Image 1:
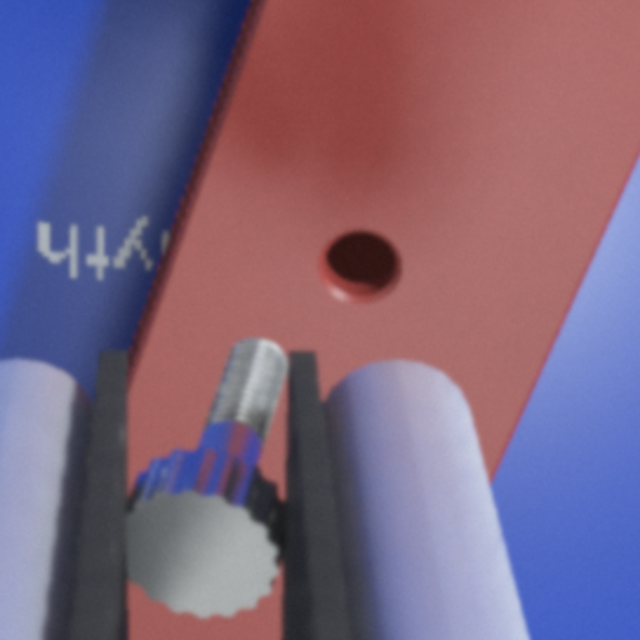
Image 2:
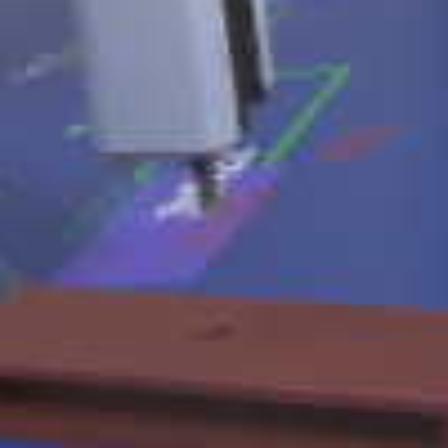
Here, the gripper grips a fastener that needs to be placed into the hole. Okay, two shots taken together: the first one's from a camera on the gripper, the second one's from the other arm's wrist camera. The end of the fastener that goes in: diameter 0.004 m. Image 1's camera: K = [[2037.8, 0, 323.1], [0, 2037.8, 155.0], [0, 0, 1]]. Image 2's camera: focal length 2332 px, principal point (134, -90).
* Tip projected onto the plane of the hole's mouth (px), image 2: (231, 314)
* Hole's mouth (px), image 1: (360, 267)
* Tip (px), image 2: (212, 212)
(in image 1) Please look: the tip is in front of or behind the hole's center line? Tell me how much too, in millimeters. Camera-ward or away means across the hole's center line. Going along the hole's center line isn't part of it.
1 mm in front
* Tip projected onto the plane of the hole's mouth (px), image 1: (273, 245)
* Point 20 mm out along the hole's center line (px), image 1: (353, 417)
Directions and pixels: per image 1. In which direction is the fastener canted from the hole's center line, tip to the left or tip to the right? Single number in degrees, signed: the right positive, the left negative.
7
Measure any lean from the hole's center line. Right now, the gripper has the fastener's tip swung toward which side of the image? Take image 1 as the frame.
Right
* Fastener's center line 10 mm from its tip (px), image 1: (227, 458)
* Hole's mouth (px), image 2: (211, 331)
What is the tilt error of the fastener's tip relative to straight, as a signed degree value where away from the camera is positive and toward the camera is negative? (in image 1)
-6°
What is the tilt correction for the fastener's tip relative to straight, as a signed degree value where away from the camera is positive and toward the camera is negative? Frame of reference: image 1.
+6°
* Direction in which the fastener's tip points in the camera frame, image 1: [0.16, -0.51, 0.84]
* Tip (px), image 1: (258, 361)
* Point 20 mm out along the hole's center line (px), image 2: (187, 202)
